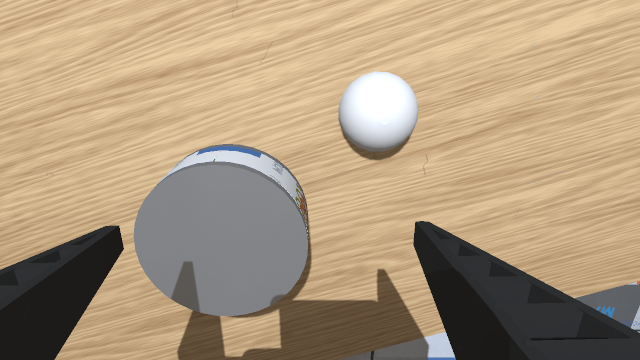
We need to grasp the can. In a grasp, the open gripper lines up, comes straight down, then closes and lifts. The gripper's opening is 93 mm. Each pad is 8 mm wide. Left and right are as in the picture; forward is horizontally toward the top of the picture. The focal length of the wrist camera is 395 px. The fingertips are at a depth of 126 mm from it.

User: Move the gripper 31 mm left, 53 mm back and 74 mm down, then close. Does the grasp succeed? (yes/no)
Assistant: yes

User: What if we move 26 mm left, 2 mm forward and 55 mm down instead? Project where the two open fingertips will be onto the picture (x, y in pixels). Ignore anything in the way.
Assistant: [116, 173] and [326, 171]
